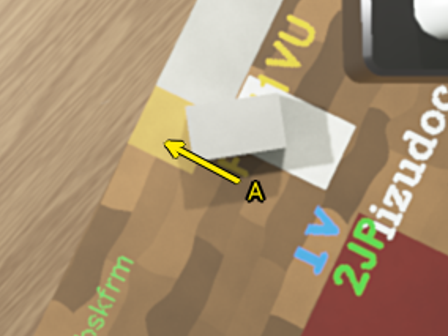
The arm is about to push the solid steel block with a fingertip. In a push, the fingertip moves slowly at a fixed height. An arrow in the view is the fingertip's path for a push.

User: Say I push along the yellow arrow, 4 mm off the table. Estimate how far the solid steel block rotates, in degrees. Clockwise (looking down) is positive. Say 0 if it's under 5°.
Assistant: 28
